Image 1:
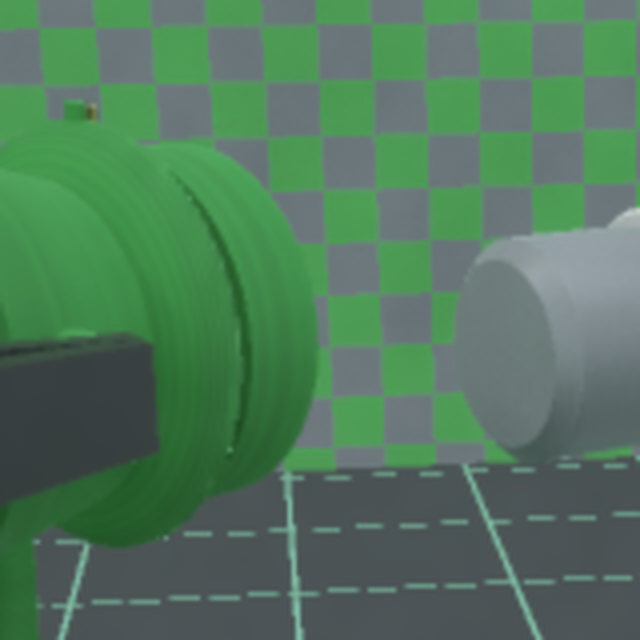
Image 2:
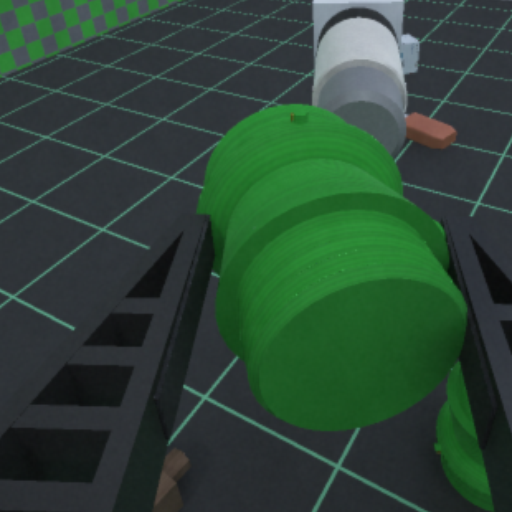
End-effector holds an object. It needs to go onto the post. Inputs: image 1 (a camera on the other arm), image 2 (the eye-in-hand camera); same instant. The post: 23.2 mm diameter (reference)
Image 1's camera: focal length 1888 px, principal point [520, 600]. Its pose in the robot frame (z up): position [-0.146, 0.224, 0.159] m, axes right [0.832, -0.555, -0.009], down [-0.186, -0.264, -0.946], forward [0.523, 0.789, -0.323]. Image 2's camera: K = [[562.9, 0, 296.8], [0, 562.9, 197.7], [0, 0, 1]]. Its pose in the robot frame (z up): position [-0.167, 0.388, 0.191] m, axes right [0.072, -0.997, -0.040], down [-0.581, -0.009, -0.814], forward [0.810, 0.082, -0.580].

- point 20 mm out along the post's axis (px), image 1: [329, 378]
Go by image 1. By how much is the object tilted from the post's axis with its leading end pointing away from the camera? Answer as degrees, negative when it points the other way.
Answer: 18
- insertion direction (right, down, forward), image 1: [0.83, -0.19, 0.52]
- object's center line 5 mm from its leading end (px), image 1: [158, 327]
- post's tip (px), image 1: [502, 354]
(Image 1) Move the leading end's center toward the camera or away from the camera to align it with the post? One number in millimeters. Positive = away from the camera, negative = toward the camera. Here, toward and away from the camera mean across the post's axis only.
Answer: -15.0
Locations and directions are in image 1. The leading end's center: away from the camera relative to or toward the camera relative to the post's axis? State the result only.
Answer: away
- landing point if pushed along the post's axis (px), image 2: [296, 122]
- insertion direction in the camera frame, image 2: [0.07, -0.58, 0.81]
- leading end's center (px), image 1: [196, 321]
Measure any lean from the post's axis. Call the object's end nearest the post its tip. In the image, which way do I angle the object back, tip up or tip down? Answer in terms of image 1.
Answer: Tip down
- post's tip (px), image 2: [360, 135]
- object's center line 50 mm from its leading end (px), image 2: [364, 360]
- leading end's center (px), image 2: [287, 180]
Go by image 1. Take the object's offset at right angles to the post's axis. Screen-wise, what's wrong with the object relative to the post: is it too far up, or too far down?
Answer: It's too far up on the screen.
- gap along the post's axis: 26.3 mm
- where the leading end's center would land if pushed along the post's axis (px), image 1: [420, 294]
